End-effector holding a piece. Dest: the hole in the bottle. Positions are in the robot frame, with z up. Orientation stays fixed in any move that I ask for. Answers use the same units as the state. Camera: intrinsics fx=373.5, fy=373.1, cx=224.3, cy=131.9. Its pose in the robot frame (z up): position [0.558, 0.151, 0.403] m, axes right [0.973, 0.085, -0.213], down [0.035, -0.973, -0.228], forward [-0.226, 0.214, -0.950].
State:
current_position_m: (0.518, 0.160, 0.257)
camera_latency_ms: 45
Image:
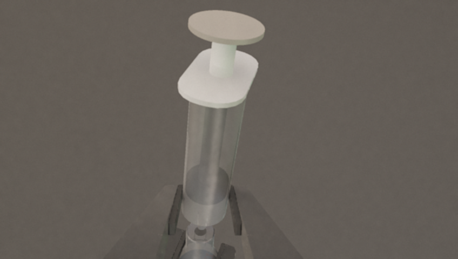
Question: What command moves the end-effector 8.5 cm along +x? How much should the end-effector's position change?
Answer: (0.085, 0.000, 0.000)
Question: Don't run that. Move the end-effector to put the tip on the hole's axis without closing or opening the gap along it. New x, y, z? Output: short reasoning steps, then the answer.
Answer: Now at (0.518, 0.160, 0.257)
Move by (0.000, -0.001, 0.001)
x: 0.518 + 0.000 = 0.518
y: 0.160 - 0.001 = 0.159
z: 0.257 + 0.001 = 0.258
Answer: (0.518, 0.159, 0.258)
